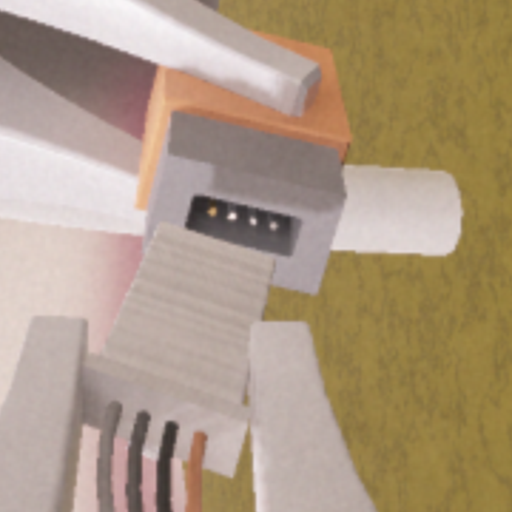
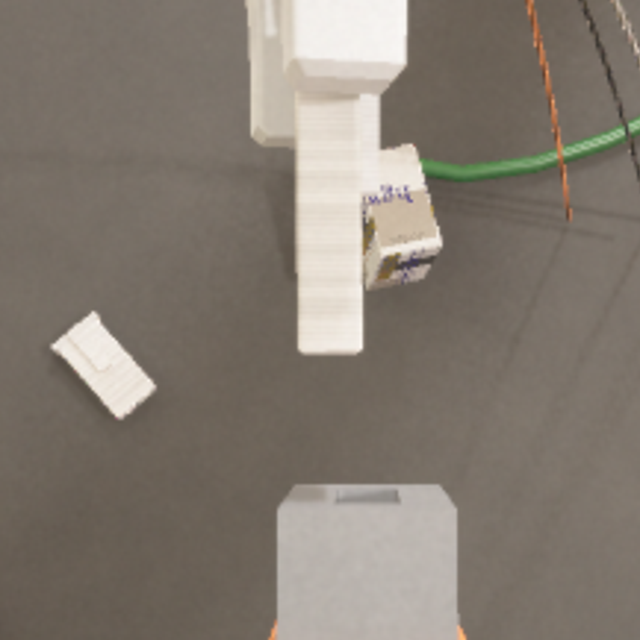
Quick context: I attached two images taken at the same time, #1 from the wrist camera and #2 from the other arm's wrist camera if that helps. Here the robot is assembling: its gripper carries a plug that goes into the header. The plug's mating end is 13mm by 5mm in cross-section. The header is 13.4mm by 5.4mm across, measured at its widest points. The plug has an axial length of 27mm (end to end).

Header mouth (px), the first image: (243, 225)
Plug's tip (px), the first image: (212, 258)
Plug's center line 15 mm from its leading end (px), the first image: (185, 340)
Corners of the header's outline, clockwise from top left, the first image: (193, 192), (303, 218), (292, 258), (182, 232)
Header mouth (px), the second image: (367, 495)
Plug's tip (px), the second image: (332, 342)
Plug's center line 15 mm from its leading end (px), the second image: (330, 160)
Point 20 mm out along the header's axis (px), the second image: (367, 261)
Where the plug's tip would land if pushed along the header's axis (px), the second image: (331, 500)
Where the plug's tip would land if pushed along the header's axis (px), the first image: (213, 196)
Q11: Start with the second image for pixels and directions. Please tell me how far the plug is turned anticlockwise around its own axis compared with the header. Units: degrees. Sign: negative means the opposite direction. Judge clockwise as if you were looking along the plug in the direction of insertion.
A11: 0
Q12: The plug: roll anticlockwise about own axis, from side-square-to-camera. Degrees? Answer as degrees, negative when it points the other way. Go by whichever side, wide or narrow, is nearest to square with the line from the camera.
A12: -1
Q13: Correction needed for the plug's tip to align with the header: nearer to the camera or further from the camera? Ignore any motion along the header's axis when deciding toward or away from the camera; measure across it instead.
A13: Further
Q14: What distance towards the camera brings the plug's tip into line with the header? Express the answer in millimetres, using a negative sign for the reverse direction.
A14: -4.2
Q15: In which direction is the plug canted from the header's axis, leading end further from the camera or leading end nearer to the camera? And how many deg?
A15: 10 deg further
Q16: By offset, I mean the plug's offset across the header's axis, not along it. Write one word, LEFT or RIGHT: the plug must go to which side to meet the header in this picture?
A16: RIGHT
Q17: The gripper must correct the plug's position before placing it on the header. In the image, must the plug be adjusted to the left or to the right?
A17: To the right
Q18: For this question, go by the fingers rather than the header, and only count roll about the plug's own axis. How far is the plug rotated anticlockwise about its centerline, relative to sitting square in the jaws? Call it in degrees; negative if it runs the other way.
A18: -12
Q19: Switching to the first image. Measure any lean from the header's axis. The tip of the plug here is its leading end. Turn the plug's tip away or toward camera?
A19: toward
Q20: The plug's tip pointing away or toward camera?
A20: away
